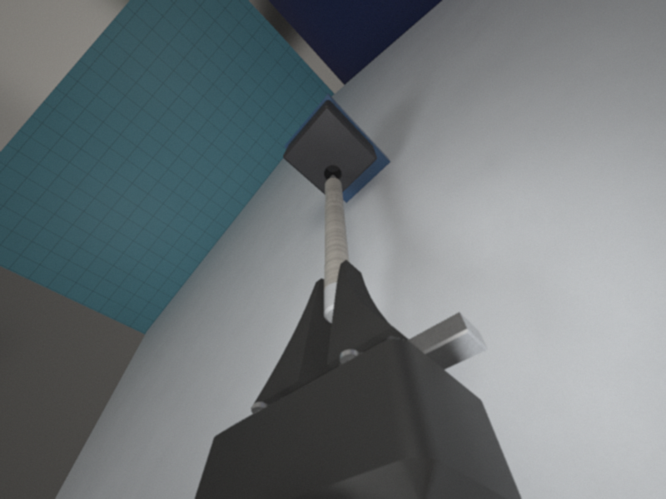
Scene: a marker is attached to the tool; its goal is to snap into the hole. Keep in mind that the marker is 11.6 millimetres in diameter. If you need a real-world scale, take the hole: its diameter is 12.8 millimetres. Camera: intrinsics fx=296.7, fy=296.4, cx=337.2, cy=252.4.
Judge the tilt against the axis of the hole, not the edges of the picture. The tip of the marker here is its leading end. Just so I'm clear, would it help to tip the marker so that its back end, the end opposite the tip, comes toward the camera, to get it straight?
Yes
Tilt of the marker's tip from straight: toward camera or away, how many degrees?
Toward, 2°
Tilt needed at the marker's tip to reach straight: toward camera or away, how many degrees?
Away, 2°
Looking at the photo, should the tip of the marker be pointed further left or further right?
It should be pointed further right.
